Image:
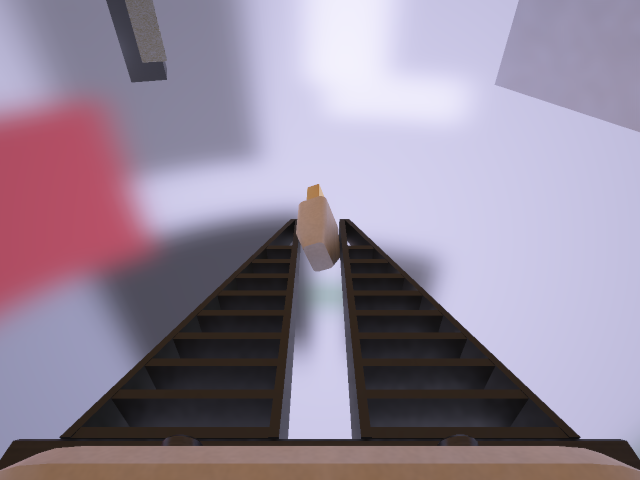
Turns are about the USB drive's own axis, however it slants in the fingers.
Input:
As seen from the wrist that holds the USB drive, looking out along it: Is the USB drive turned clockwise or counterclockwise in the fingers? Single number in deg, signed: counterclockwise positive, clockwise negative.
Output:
+20.2
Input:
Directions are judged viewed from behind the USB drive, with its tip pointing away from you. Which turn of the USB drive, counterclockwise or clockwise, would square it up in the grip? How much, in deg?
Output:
Clockwise, 20.2 degrees
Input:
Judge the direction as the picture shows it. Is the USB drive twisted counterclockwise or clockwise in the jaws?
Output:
Counterclockwise
